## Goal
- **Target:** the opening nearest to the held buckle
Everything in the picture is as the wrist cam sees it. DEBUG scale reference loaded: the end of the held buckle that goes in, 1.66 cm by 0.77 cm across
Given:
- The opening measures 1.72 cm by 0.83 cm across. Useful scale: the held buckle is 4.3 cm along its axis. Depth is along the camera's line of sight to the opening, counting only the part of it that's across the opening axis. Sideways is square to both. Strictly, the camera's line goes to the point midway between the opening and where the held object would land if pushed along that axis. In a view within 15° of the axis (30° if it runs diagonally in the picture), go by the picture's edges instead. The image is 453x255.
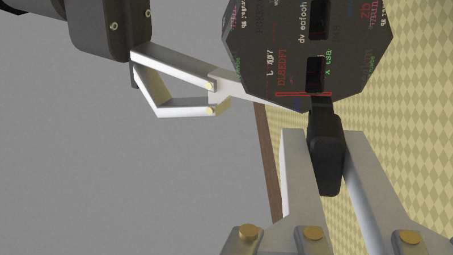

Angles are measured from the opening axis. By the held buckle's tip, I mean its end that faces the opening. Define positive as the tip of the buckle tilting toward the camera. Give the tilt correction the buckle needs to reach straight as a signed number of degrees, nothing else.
7

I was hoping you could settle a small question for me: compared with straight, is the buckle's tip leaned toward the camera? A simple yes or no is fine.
No

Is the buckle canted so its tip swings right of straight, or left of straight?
Right

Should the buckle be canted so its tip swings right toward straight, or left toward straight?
Left

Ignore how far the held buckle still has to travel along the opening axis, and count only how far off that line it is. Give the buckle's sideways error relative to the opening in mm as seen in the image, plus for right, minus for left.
-4 mm

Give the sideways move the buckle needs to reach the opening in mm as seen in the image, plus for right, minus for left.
+4 mm

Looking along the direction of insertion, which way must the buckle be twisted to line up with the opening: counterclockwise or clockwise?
counterclockwise

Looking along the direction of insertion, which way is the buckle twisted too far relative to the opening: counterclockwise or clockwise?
clockwise

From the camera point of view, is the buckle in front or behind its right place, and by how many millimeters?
Behind, 2 mm
